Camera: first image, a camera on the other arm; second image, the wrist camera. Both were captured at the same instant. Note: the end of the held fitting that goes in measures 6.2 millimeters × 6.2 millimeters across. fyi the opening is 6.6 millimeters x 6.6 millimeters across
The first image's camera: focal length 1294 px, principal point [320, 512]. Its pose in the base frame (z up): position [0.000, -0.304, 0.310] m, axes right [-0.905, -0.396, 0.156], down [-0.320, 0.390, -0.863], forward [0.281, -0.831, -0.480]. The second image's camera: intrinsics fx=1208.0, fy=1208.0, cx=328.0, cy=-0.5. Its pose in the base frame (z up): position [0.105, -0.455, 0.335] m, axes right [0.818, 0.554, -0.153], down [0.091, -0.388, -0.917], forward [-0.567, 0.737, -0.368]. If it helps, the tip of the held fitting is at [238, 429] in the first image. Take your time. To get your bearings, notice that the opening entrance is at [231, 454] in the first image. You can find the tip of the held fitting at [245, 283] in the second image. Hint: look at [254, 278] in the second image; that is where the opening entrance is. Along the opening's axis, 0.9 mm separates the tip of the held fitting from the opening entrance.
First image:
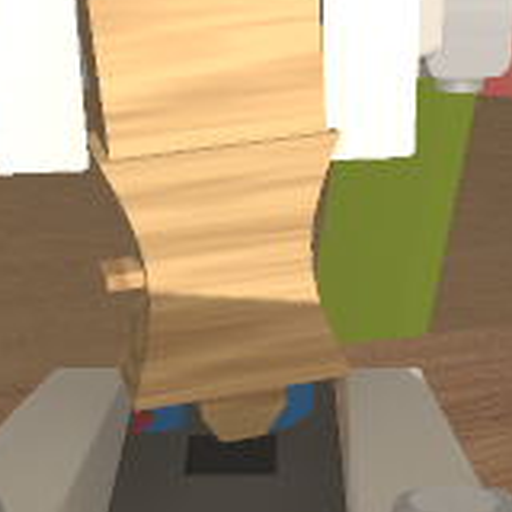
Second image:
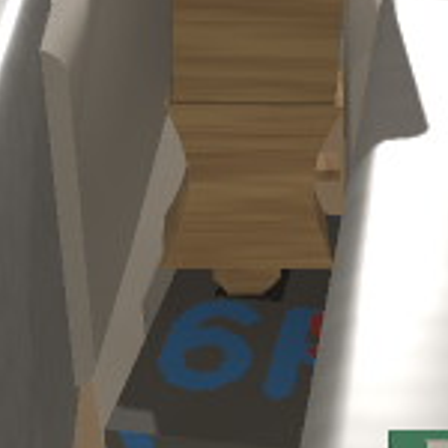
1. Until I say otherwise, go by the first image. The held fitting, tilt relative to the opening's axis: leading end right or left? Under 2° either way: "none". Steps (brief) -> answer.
Leading end at [238, 429]
20 mm back along its center line: [211, 162]
If it were straight, that would be at [230, 161]
The difference has a component of 18.7 px left
At about 14.91 px/mm, that's 18.7 / 14.91 = 1.3 mm
Its tail end leans asin(1.3 / 20) = 4° that way, so its leading end points right
=> right
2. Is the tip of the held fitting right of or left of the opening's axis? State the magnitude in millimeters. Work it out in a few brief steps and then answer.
Leading end at [238, 429], opening at [231, 454]
Gap along the axis ≈ 0.9 mm
Pushed straight in, it lands at [239, 440]
Its miss has a component of 7.7 px right
Scale that way ≈ 13.45 px/mm
Offset = 7.7 / 13.45 = 0.6 mm
=> right, 0.6 mm
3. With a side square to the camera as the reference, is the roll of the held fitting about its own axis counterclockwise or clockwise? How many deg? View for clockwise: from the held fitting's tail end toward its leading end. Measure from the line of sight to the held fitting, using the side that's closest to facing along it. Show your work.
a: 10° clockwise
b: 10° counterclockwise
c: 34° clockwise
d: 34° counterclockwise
Across its leading end, its midline runs from [217, 433] to [259, 425]
Square to the camera, that would run from [216, 431] to [260, 427]
So it's rolled about 10° counterclockwise
=> b
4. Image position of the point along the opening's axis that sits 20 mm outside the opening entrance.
[222, 184]
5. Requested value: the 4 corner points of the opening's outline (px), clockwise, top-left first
[189, 435], [276, 434], [276, 474], [184, 475]
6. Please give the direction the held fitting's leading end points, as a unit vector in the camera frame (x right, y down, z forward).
[0.06, 0.87, 0.50]
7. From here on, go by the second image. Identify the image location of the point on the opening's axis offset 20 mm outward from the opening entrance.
[249, 98]
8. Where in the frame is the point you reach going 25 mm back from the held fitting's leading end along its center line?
[254, 51]
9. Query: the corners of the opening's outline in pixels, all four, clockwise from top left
[229, 255], [293, 261], [281, 301], [214, 295]
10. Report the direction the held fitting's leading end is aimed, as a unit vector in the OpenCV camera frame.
[-0.06, 0.92, 0.39]
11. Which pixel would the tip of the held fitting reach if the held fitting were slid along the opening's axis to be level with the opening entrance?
[245, 291]
